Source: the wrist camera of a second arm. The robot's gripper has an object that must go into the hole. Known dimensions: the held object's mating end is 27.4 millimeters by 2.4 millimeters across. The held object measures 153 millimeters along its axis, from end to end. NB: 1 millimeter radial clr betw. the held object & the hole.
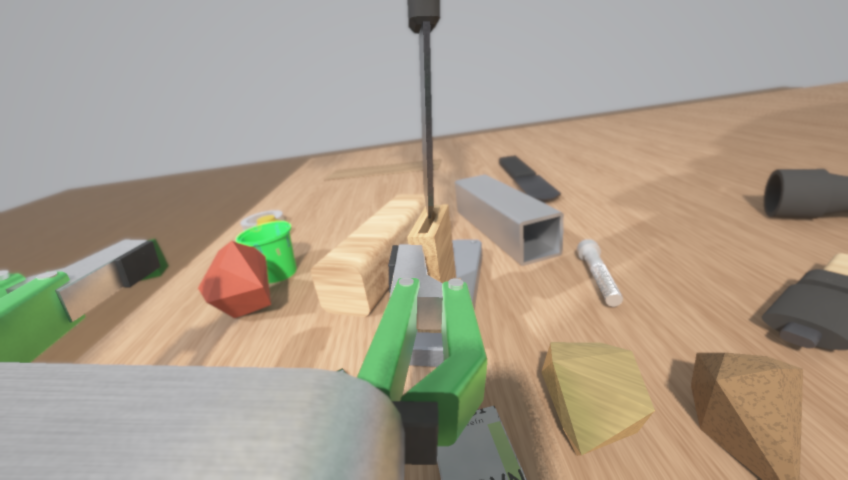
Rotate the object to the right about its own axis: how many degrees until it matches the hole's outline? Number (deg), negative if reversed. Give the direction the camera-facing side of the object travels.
-17
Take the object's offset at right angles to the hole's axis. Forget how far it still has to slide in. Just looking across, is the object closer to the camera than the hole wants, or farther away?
closer
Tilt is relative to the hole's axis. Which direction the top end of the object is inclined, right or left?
It is inclined to the right.
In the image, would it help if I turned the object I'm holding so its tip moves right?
Yes
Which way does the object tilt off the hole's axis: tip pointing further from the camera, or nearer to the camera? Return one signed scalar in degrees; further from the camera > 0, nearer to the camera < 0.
-4
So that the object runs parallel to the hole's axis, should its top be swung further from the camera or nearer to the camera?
nearer
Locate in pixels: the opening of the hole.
(429, 219)
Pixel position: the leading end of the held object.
(428, 215)
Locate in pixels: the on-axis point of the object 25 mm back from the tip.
(427, 156)
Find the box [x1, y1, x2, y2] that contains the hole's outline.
[417, 207, 440, 233]
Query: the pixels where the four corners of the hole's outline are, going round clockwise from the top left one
(431, 207), (440, 207), (427, 233), (417, 233)
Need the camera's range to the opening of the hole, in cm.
16.1 cm
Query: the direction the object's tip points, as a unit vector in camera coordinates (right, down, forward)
[0.03, 0.93, 0.36]
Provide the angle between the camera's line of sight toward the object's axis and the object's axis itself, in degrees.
73
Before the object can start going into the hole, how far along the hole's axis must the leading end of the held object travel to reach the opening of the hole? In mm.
3.1 mm
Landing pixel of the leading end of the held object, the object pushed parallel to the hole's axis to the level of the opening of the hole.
(429, 222)
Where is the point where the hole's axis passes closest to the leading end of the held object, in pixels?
(428, 212)
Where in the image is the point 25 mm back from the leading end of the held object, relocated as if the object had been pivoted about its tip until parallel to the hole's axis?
(420, 157)
